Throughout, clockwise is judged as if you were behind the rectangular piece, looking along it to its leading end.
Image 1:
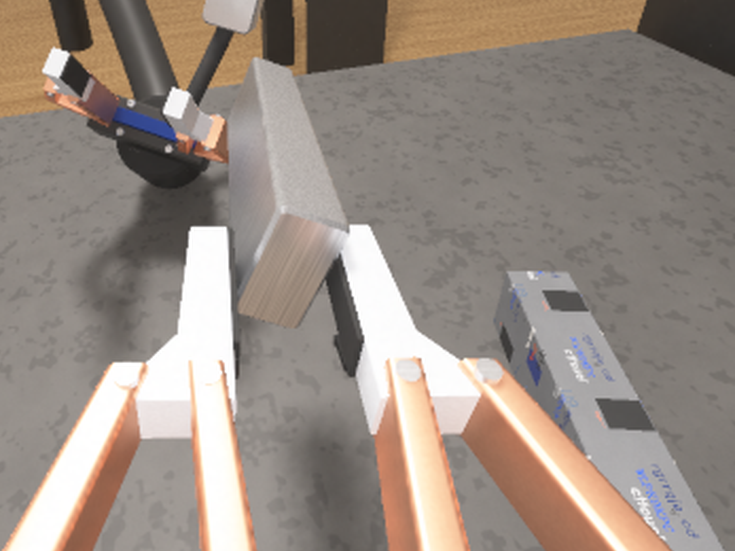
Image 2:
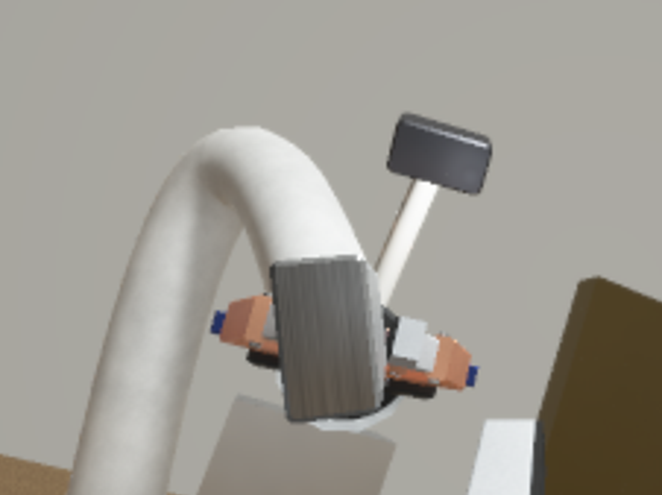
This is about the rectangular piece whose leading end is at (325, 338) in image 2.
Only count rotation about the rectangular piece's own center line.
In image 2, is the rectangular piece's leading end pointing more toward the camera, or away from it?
Toward
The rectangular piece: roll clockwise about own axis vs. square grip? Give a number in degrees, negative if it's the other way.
+20
